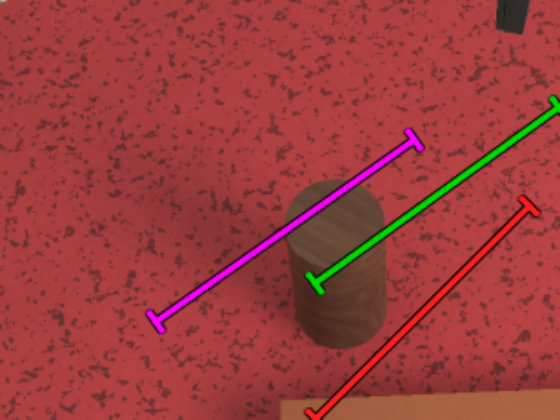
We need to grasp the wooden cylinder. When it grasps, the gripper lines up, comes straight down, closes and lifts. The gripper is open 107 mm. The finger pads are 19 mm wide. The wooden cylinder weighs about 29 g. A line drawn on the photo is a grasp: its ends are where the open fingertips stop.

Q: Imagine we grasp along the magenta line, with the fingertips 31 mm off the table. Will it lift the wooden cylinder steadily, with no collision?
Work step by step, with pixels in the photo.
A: Open fingertips: (155, 321) and (414, 139)
Way in: clear.
The fingers overlap it by 32 mm from their tips.
They only catch its edge, so the first finger pushes it aside.
Answer: No
